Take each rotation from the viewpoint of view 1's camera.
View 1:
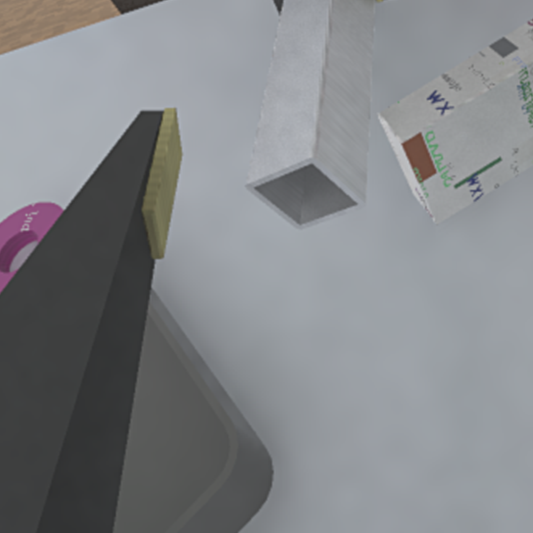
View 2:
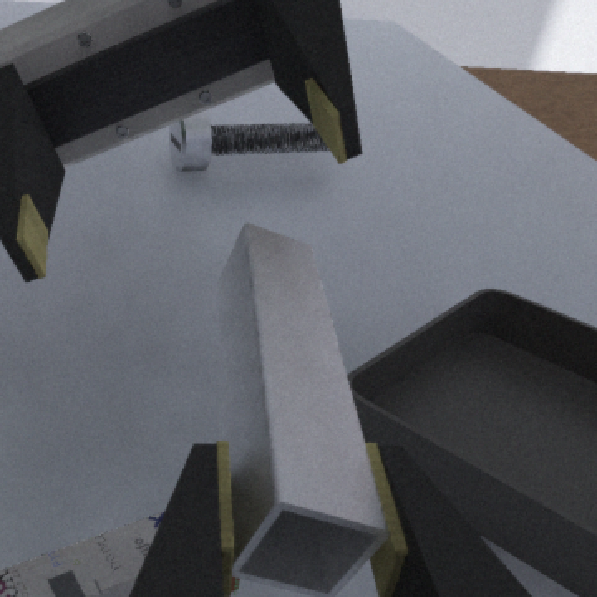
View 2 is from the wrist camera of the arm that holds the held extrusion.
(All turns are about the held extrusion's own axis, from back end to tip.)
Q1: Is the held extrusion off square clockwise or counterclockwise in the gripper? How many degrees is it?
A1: Counterclockwise, 20°
